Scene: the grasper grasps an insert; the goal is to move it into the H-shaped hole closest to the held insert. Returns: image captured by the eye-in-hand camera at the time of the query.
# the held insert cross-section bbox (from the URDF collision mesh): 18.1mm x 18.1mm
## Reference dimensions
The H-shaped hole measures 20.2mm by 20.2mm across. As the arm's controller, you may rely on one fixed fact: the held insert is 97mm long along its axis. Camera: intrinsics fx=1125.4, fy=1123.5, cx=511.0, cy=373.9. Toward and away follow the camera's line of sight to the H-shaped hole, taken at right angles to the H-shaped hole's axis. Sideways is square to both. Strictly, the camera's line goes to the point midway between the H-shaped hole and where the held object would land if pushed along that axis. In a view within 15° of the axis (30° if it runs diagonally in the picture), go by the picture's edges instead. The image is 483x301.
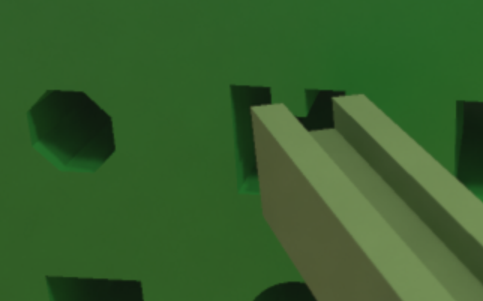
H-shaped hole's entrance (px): (290,143)
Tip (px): (310,153)
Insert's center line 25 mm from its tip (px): (355,207)
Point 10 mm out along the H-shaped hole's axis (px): (280,162)
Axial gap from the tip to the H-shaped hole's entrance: 18 mm
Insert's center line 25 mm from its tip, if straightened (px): (283,211)
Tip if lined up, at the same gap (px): (270,180)
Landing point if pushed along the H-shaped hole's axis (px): (327,118)
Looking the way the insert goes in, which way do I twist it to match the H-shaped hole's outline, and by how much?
Clockwise, 3°
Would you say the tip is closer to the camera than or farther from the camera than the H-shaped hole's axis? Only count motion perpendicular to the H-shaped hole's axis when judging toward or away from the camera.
Closer
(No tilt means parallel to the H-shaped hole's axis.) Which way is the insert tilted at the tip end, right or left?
Left
